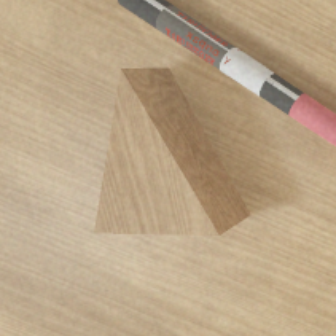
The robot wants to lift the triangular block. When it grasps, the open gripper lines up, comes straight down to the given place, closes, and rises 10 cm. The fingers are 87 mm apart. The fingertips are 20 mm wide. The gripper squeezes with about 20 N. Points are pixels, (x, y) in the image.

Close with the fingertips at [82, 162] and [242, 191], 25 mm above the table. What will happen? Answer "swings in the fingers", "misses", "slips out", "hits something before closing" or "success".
success
